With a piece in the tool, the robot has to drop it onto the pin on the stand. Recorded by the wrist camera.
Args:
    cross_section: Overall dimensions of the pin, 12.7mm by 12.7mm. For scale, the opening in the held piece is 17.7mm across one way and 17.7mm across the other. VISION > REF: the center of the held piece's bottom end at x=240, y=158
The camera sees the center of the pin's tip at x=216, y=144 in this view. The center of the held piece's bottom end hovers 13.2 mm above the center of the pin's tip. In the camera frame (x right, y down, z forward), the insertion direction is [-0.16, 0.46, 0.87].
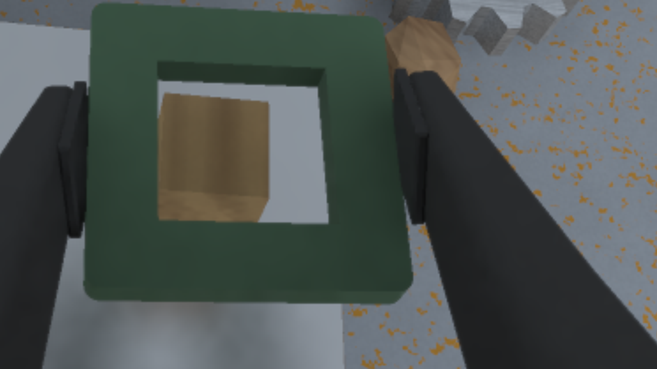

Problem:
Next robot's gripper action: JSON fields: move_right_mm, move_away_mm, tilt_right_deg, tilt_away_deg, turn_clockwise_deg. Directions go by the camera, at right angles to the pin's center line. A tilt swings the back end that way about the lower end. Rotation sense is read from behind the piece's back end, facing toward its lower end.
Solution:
{"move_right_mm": -3.0, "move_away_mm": 7.6, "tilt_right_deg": 1, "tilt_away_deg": 0, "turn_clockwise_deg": 3}
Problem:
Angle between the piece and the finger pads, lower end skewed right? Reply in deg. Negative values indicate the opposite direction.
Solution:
-10
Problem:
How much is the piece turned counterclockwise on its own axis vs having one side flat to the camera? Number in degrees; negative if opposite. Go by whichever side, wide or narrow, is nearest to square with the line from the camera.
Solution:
19
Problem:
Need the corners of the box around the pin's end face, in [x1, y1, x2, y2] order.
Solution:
[159, 92, 269, 197]
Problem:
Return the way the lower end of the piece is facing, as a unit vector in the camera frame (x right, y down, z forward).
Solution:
[-0.15, 0.46, 0.87]
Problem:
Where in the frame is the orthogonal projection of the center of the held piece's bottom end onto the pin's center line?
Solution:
x=234, y=88
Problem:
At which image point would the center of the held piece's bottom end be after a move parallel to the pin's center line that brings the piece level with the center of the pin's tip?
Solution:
x=220, y=208
